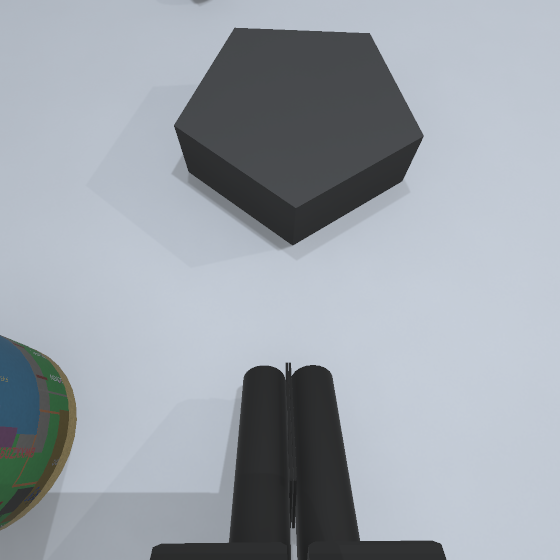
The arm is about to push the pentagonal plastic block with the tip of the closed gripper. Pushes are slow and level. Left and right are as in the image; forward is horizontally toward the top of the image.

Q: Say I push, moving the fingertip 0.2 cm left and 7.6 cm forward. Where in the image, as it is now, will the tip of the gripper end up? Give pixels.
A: (281, 169)

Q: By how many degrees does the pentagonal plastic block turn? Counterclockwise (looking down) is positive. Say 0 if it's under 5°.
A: 0
